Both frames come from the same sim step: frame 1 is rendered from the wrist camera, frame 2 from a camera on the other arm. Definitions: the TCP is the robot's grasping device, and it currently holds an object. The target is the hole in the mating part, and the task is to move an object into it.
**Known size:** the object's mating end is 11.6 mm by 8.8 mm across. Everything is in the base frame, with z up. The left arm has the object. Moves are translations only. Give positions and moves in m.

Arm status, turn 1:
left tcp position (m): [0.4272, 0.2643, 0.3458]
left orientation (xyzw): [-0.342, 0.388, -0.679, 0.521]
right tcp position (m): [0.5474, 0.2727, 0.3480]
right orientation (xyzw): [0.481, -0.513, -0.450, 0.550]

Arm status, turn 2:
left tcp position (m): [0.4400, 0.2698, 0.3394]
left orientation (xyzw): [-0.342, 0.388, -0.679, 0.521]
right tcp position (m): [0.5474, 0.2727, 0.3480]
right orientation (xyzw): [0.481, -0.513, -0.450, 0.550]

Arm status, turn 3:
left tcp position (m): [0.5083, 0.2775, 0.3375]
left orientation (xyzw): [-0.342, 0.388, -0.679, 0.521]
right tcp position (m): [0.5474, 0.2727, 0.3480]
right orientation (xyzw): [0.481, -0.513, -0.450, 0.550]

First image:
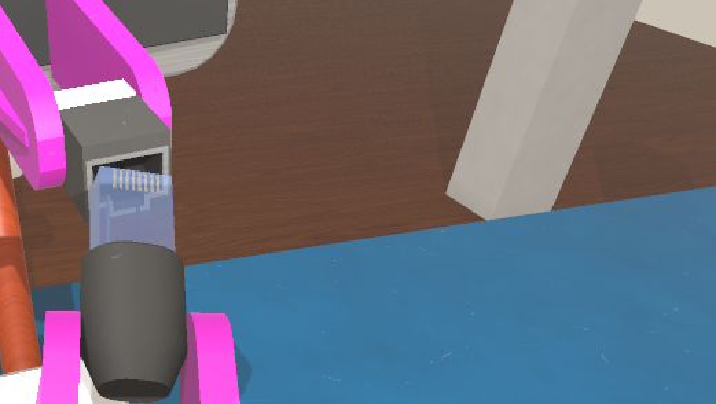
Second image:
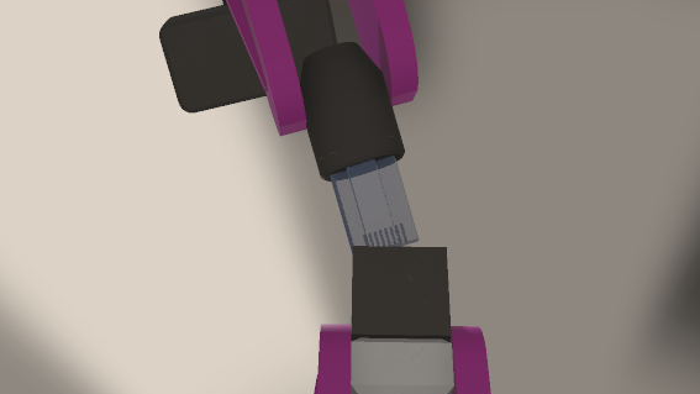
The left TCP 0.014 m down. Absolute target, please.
[0.5083, 0.2775, 0.3235]
